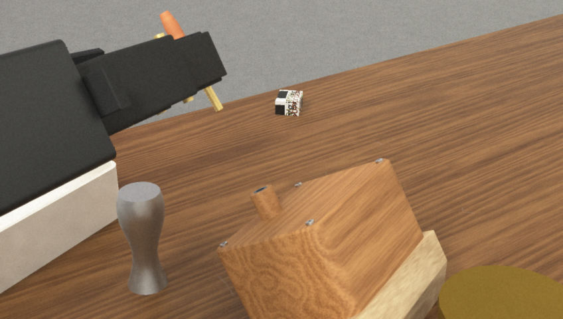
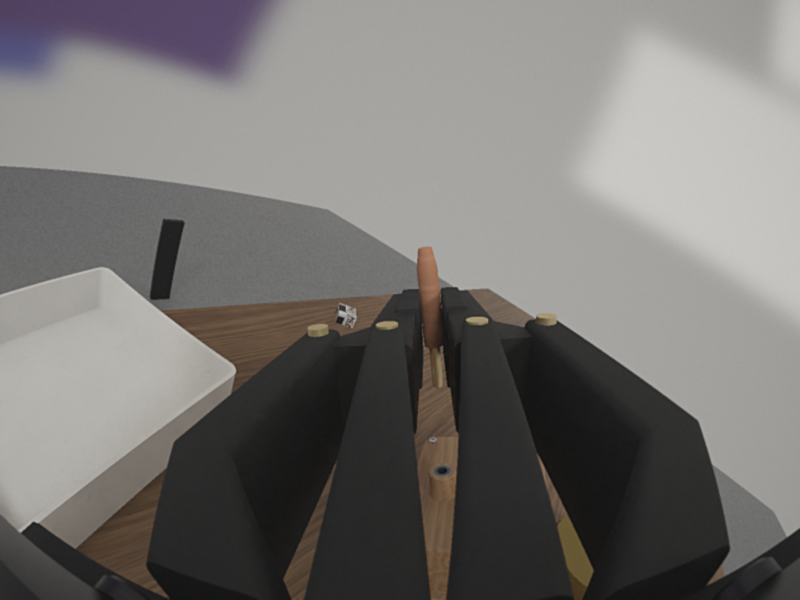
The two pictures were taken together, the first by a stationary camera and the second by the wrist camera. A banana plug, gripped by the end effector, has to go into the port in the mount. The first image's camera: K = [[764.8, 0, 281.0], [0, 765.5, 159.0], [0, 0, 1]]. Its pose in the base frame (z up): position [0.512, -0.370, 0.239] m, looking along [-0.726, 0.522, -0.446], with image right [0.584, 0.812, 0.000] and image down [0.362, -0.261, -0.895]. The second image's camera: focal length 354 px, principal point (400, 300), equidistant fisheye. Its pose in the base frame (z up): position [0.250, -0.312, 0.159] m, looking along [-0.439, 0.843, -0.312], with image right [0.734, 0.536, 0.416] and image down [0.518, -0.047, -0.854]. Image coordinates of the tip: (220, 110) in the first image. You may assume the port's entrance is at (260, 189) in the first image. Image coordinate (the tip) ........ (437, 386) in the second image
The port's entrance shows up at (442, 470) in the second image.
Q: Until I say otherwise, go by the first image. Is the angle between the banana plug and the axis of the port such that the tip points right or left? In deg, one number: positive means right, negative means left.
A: 4
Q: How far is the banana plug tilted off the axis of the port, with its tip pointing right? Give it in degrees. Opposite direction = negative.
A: 4
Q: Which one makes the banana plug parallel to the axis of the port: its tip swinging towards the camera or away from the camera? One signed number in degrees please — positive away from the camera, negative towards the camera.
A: -3
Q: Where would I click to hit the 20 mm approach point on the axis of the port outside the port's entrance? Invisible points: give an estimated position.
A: (242, 153)
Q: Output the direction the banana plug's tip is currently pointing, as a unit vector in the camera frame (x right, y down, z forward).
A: [0.48, 0.85, 0.21]
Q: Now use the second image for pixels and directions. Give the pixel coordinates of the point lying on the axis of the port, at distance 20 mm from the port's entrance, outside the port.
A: (441, 434)
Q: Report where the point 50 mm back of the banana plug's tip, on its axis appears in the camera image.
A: (425, 256)
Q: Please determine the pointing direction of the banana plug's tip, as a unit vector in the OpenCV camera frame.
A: [0.12, 0.94, 0.31]
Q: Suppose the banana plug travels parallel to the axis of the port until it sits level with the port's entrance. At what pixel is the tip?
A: (441, 471)
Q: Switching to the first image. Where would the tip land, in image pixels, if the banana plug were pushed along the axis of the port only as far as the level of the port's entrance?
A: (258, 190)
